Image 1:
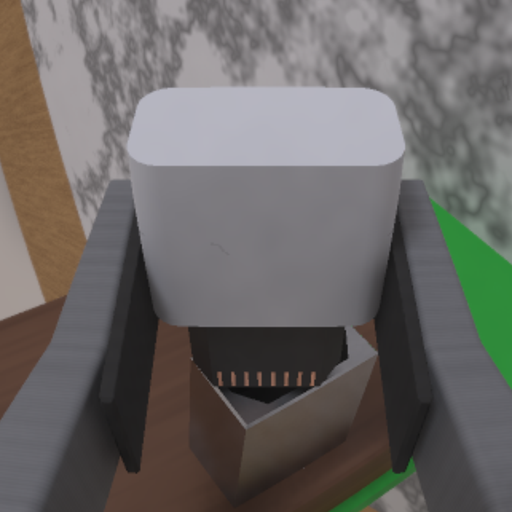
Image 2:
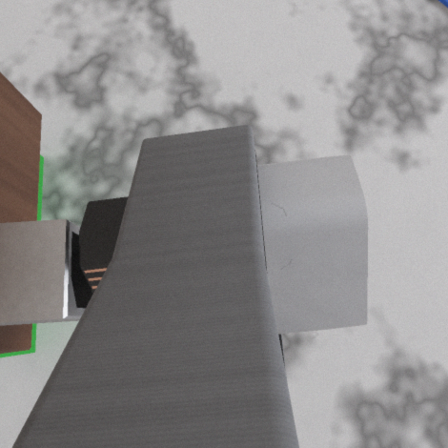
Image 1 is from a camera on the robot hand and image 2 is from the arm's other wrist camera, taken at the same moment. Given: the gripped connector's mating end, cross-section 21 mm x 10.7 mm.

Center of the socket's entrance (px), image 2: [90, 274]
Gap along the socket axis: 2.8 mm
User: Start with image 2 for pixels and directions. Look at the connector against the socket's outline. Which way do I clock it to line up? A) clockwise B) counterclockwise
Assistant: B
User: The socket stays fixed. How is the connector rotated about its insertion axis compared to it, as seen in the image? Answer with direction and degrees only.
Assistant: clockwise 36 degrees
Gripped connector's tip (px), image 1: [266, 356]
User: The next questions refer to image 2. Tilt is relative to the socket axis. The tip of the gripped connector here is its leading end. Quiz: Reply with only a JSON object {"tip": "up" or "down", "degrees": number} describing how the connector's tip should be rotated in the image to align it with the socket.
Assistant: {"tip": "up", "degrees": 3}
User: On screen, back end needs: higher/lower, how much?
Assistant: Lower, 3°
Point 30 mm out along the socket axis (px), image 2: [268, 263]
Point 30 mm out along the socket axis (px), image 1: [315, 205]
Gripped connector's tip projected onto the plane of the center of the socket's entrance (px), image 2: [83, 272]
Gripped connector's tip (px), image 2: [100, 271]
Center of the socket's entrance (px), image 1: [286, 355]
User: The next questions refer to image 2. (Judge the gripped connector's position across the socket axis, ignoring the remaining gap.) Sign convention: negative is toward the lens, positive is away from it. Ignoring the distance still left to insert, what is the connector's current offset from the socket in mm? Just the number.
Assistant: -4.1
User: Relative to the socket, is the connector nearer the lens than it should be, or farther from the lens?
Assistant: Nearer
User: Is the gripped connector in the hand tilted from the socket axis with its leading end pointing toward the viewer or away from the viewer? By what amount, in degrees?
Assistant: 5° away
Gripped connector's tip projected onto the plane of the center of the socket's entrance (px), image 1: [264, 367]
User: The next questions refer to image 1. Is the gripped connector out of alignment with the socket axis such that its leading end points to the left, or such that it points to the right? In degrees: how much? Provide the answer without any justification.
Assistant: 5° right
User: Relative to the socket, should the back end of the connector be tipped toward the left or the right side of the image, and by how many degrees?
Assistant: Toward the right side, 5 degrees
